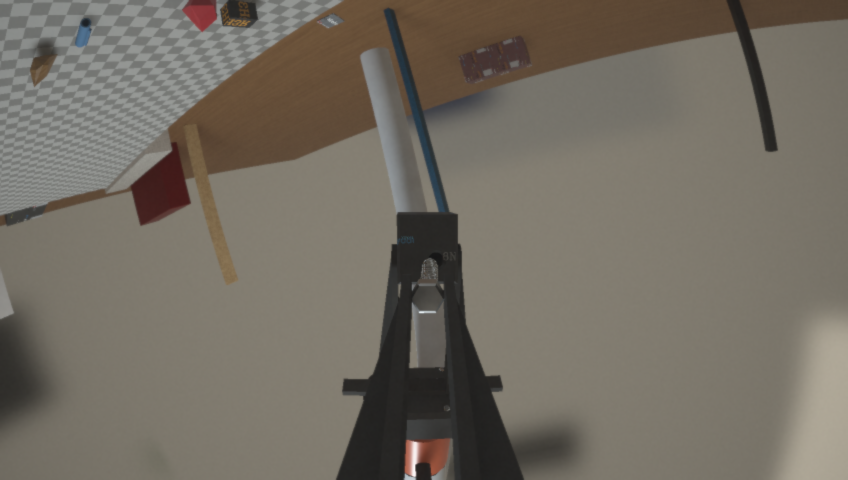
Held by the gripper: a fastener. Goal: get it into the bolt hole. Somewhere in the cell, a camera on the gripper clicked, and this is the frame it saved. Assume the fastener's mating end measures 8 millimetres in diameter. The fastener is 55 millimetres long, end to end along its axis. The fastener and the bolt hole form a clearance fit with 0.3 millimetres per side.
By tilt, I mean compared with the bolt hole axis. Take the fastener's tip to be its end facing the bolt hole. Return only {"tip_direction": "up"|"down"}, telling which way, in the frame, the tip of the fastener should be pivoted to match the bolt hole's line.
{"tip_direction": "down"}

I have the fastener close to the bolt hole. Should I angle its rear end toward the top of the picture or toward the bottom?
Top

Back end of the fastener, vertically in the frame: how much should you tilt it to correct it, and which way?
5°, up

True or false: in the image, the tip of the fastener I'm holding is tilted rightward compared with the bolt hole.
True

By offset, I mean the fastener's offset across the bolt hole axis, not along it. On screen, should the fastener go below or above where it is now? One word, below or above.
above

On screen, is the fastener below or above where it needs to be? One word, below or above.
below

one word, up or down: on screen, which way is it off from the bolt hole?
down

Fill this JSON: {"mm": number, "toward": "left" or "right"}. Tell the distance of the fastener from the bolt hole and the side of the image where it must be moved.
{"mm": 4, "toward": "right"}

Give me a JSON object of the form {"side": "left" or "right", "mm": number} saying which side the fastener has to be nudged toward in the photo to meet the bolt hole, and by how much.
{"side": "right", "mm": 4}
